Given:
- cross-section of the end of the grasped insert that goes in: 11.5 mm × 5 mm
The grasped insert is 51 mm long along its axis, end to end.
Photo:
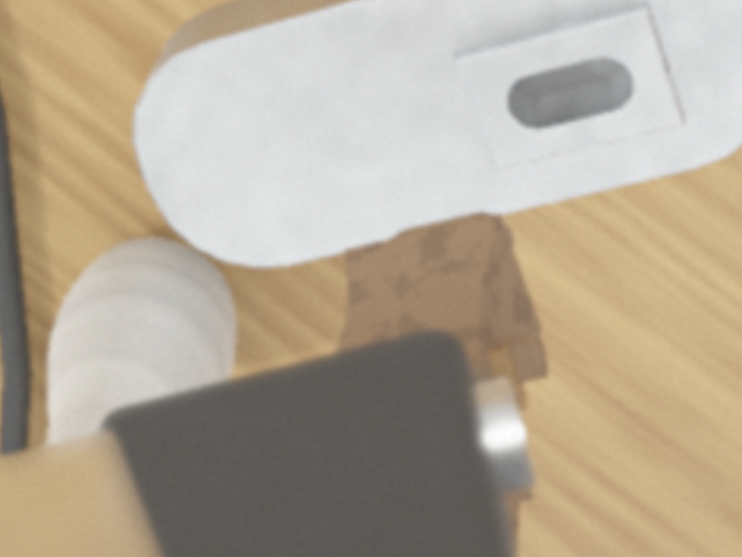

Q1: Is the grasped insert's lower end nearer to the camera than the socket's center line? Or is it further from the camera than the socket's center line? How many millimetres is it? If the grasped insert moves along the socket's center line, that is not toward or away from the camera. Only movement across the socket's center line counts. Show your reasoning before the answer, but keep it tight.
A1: Tip at (449, 244), socket at (569, 93)
Gap along the axis ≈ 21.4 mm
Pushed straight in, it lands at (457, 123)
Its miss has a component of 32.6 px further from the camera
Scale that way ≈ 9.03 px/mm
Offset = 32.6 / 9.03 = 3.6 mm
Final answer: further, 3.6 mm
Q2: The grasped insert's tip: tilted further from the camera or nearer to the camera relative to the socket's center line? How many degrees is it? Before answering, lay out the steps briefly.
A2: If it were straight, the grasped insert would be seen about 33° from end-on
It's seen about 31° from end-on
Its tail end leans 33 - 31 = 2° nearer to the camera, so its tip points further from the camera
Final answer: further, 2 deg
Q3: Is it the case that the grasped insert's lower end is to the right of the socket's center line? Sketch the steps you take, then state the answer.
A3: Tip at (449, 244), socket at (569, 93)
Gap along the axis ≈ 21.4 mm
Pushed straight in, it lands at (457, 123)
Its miss has a component of 112.7 px to the left
Scale that way ≈ 10.22 px/mm
Offset = 112.7 / 10.22 = 11.0 mm
Final answer: no
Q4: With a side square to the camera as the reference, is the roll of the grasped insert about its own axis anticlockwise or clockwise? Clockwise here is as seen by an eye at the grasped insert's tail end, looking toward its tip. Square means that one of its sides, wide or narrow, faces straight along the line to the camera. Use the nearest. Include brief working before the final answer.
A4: Across its tip, its midline runs from (390, 257) to (509, 230)
Square to the camera, that would run from (387, 231) to (511, 256)
So it's rolled about 27° anticlockwise
Final answer: anticlockwise
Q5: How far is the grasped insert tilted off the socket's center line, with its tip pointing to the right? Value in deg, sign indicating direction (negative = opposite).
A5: 3
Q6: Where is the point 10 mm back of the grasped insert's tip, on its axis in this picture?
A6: (438, 309)
